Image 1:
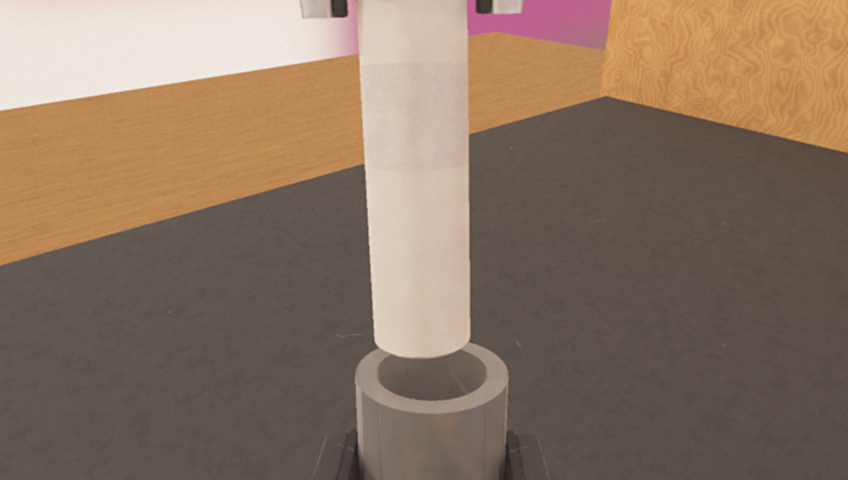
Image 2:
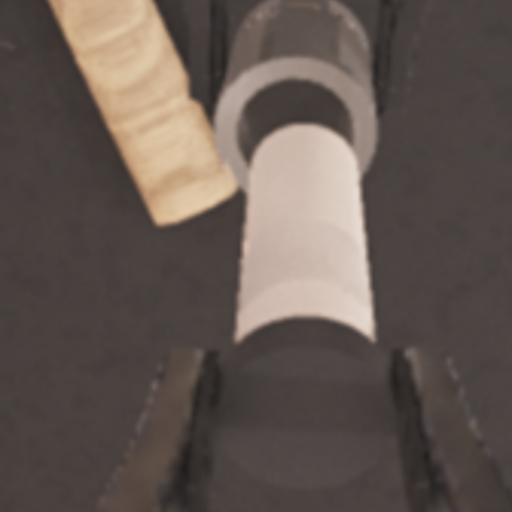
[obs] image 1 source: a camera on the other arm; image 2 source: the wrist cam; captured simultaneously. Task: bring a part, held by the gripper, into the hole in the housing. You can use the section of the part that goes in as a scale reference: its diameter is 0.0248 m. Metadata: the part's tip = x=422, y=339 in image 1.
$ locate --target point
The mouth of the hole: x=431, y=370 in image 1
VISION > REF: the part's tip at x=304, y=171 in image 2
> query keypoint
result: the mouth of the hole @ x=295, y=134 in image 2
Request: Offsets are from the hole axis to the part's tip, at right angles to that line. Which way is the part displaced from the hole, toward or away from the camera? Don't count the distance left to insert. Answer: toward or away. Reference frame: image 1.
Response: away
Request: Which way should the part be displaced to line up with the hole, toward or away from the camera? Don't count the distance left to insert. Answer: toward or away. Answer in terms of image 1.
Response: toward
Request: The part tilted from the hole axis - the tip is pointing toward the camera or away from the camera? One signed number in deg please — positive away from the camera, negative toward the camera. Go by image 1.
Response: -1.3
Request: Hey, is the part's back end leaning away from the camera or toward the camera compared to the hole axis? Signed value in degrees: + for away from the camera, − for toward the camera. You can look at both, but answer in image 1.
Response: 1.3
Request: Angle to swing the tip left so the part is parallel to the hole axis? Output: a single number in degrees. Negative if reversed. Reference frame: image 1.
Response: 1.3
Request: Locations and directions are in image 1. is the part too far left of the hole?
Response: yes
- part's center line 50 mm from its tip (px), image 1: x=416, y=146
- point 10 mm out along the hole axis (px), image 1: x=431, y=334
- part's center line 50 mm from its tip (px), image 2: x=304, y=284
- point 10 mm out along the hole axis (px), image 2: x=293, y=151
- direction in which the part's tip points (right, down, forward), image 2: [-0.08, -0.46, 0.88]
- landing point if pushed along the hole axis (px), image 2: x=304, y=162
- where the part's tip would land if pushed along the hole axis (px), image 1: x=422, y=357
